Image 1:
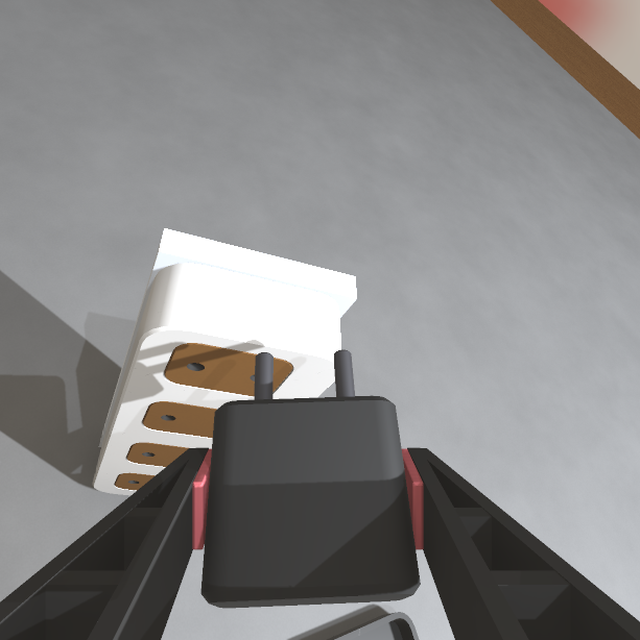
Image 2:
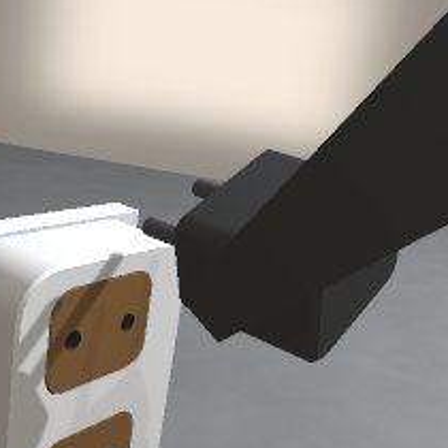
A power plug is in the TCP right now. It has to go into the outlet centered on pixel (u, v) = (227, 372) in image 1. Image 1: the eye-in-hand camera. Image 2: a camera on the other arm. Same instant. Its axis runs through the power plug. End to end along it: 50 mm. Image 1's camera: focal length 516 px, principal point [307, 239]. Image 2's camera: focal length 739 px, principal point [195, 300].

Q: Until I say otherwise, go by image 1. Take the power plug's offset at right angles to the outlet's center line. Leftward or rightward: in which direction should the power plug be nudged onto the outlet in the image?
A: Leftward
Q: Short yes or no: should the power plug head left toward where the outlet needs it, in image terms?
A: Yes
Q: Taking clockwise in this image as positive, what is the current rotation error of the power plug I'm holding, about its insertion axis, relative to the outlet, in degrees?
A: -22°
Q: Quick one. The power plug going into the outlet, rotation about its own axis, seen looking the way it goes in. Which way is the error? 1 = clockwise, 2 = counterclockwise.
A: 2
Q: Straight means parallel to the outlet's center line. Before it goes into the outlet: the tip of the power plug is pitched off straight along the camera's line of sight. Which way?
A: Toward the lens
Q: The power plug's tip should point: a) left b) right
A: b
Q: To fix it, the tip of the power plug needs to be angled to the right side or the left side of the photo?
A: It needs to be angled to the right side.
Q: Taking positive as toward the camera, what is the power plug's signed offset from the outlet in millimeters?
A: +29.1 mm
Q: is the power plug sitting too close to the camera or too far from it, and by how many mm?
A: too close to the camera, 29.1 mm
